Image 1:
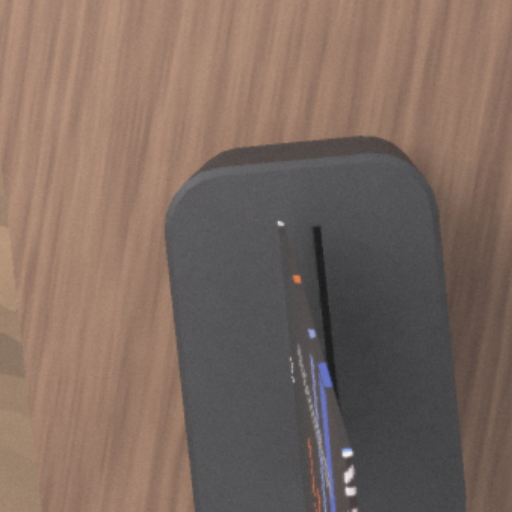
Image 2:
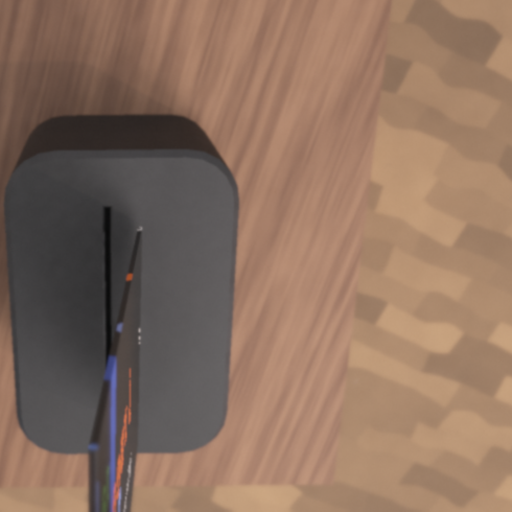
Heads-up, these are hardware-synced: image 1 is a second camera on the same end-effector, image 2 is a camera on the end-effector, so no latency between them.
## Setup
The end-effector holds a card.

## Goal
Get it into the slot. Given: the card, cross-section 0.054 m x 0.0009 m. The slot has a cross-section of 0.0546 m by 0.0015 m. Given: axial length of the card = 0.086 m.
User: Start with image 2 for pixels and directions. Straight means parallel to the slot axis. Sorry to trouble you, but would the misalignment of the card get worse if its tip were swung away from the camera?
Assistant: Yes

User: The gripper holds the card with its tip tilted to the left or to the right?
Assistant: The tip is tilted to the right.

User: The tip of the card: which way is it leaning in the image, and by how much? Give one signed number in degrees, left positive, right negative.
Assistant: -6°

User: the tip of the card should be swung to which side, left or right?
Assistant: left

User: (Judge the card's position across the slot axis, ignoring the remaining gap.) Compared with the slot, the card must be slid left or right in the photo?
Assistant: Left

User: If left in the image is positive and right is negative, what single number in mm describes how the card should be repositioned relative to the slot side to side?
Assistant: +6.6 mm

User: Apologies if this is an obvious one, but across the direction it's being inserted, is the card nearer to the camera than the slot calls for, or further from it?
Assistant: further

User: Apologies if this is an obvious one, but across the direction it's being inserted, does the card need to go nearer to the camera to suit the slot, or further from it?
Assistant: nearer
